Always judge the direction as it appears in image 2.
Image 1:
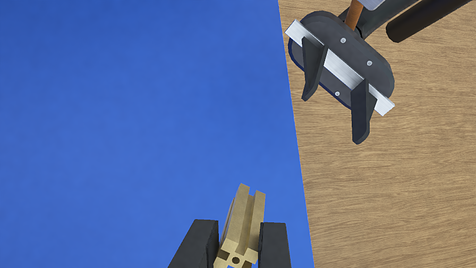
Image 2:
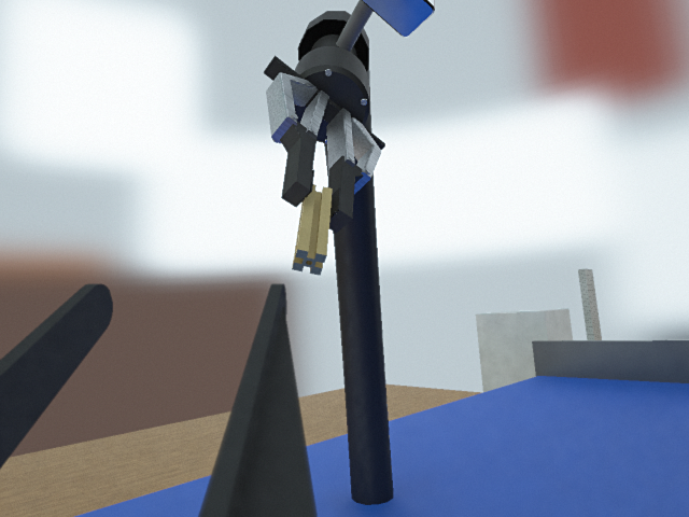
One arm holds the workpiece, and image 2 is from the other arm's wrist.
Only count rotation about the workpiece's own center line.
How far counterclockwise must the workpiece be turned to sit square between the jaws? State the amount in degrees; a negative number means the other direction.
-24
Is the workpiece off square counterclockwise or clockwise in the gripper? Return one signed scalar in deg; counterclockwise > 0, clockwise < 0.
24
